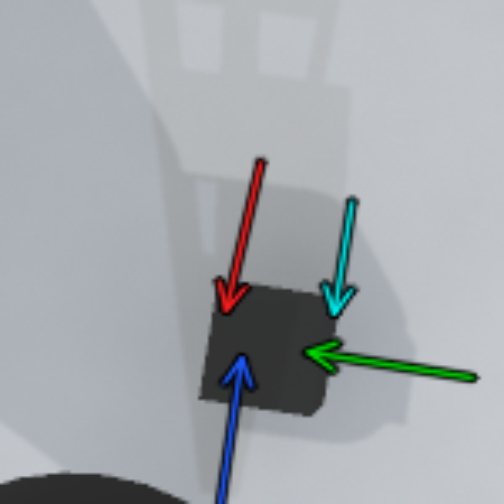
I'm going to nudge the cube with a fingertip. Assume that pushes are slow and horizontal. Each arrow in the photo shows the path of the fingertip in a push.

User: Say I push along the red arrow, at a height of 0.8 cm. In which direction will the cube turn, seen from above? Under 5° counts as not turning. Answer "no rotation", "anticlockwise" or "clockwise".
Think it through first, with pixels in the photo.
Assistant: The push goes from (261, 162) to (226, 310).
In the photo, it goes mostly down.
The center of mass is at (272, 346).
The push's line passes left of the center of mass.
Pushing down, left of the center of mass, turns it counterclockwise.
Answer: anticlockwise
